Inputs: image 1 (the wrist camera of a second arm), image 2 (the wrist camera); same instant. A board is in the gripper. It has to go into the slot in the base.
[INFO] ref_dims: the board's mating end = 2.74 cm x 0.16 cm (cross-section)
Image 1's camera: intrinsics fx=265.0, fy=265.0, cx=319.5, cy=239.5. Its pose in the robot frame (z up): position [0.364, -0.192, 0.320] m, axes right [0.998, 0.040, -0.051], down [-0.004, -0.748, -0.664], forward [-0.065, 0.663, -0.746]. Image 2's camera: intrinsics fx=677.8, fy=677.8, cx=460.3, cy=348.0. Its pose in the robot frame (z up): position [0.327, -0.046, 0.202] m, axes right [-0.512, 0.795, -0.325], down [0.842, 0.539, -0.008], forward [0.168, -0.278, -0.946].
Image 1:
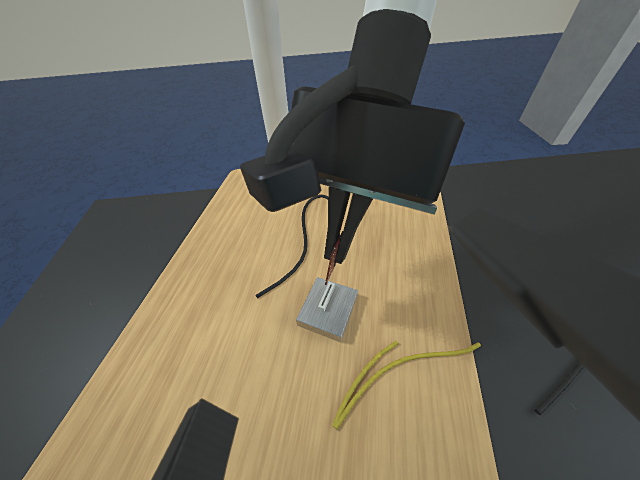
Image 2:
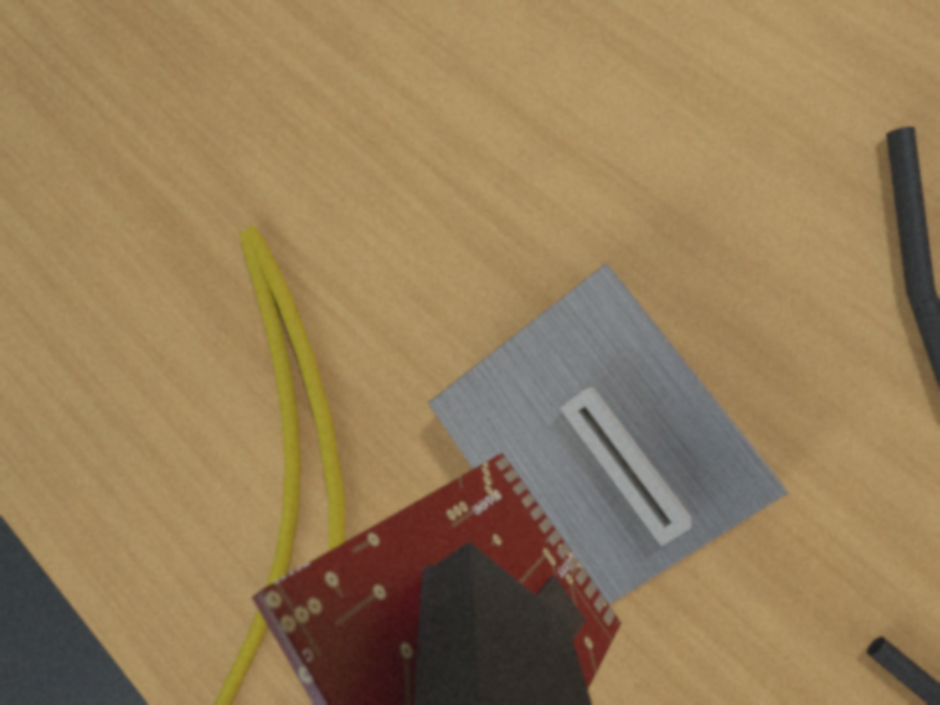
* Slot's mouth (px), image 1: (326, 294)
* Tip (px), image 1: (330, 273)
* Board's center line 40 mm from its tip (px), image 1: (336, 249)
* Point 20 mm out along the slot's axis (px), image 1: (326, 284)
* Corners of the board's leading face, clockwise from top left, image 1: (335, 262), (336, 263), (326, 285), (324, 284)
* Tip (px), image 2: (556, 537)
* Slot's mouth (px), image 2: (623, 465)
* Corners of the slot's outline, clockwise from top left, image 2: (577, 411), (585, 405), (672, 522), (664, 528)
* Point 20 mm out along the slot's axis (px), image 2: (612, 484)
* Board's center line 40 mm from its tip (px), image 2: (411, 691)
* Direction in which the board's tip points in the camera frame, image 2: [0.43, -0.08, 0.90]
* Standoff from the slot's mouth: 44.1 mm
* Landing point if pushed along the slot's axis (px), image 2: (598, 480)
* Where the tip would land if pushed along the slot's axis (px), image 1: (331, 296)

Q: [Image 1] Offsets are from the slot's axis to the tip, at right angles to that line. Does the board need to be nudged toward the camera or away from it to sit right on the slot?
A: Away from it

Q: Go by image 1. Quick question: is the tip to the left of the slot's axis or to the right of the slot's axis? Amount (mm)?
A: Right, 5.2 mm

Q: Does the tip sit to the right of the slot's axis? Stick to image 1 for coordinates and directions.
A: Yes

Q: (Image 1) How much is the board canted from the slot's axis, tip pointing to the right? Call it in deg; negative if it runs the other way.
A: -7.7

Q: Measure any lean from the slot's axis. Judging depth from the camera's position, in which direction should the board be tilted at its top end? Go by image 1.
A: Away from the camera's position

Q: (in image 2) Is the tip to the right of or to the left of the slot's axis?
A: Left

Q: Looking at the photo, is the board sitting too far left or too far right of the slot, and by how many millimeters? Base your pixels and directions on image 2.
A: Too far left, 4.9 mm
